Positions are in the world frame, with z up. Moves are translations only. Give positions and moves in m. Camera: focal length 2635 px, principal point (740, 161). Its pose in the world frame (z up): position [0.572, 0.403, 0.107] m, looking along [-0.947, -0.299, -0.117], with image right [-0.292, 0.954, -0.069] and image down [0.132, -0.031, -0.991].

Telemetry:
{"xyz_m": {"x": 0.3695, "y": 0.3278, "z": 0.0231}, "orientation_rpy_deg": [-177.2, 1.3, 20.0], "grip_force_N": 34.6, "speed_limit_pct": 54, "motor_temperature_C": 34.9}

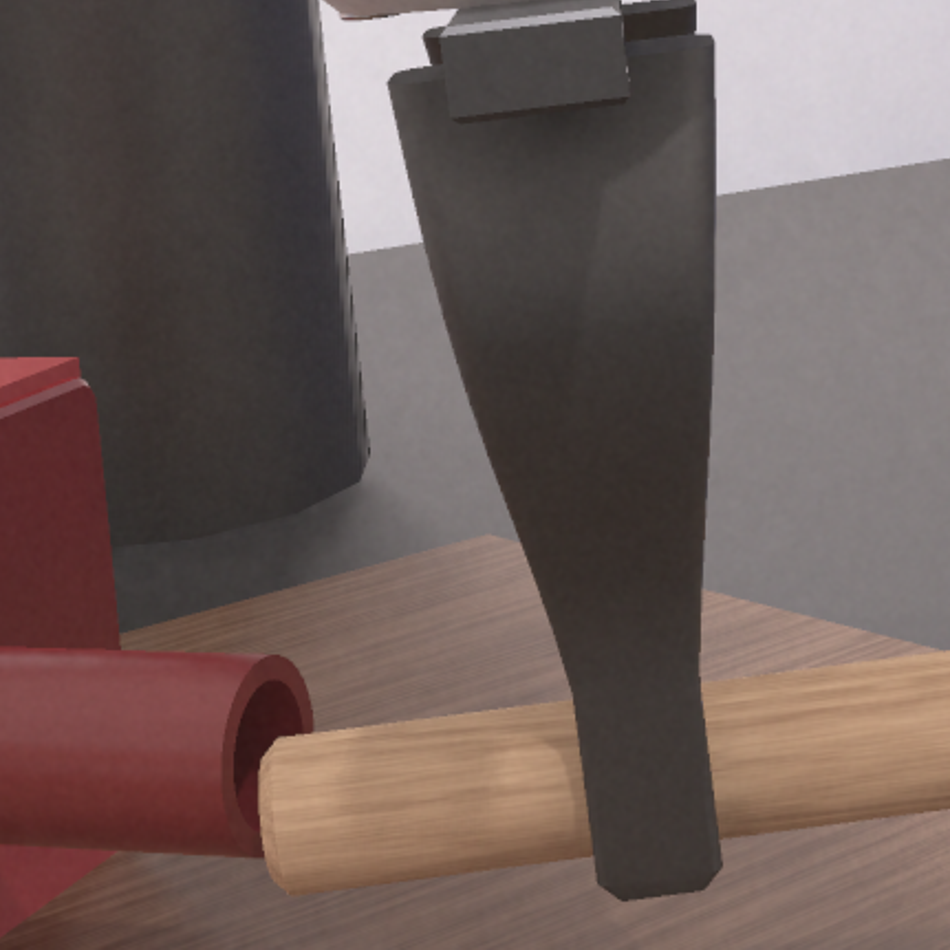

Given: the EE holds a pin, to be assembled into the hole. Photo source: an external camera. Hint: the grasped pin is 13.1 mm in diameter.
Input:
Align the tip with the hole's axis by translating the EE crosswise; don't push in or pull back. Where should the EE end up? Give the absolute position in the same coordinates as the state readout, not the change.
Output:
{"x": 0.3591, "y": 0.3278, "z": 0.0247}
